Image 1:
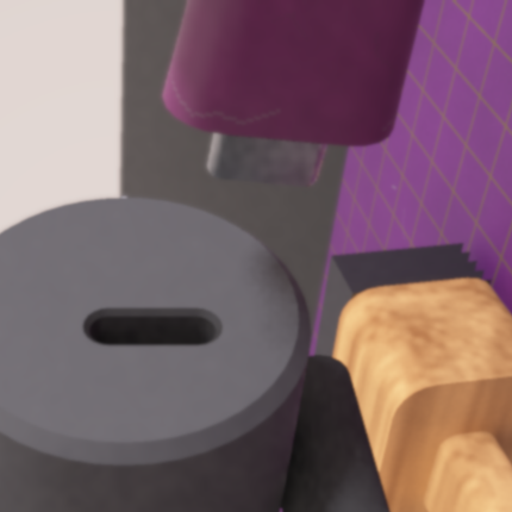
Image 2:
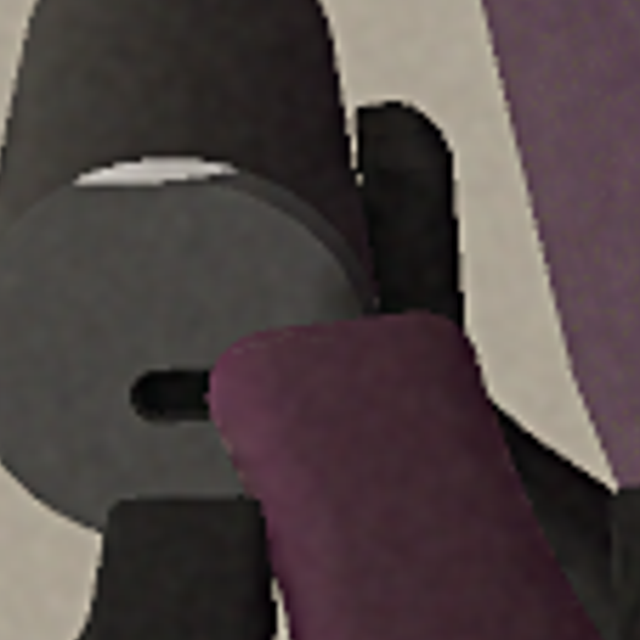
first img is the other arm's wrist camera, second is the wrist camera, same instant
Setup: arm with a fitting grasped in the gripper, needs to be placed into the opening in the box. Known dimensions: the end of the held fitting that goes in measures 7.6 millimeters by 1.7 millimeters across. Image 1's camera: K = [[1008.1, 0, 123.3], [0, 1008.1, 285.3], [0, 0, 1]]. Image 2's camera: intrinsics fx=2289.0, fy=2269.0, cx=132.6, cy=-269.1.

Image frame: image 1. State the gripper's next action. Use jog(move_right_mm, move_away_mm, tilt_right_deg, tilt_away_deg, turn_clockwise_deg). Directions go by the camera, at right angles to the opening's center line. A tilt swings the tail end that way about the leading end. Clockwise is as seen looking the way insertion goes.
jog(-6.6, -7.8, -6, -1, 0)
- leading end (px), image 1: (261, 175)
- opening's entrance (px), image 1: (152, 326)
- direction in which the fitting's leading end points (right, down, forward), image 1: [-0.11, 0.73, 0.67]
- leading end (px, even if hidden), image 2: (327, 337)
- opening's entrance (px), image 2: (207, 393)
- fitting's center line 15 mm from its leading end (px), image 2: (376, 470)
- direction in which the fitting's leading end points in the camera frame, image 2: [-0.08, -0.19, 0.98]
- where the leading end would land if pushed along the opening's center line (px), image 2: (320, 280)
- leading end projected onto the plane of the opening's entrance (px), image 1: (251, 257)
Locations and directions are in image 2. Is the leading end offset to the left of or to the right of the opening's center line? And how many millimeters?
7.3 mm right
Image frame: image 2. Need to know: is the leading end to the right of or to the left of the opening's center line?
right
